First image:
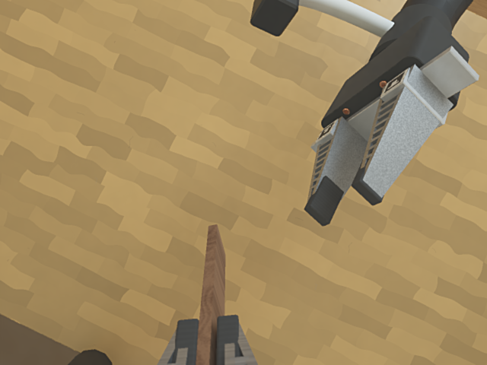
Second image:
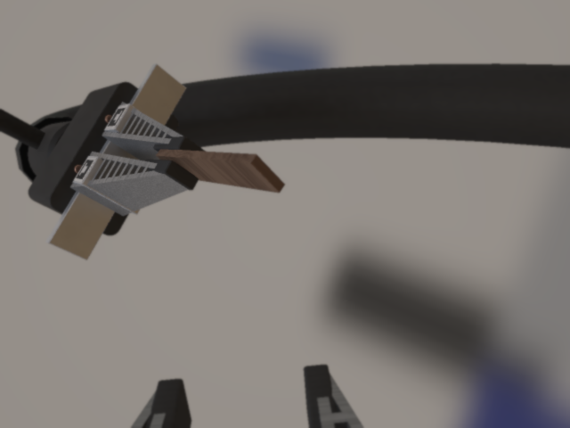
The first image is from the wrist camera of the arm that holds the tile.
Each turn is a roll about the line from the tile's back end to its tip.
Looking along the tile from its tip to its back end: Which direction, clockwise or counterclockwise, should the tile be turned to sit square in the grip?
Counterclockwise

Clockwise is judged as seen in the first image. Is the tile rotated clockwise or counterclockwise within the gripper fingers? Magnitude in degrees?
7° counterclockwise

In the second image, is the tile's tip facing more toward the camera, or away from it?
Toward

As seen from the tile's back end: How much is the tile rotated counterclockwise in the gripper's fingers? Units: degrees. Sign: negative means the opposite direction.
7

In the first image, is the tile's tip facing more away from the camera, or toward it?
Away
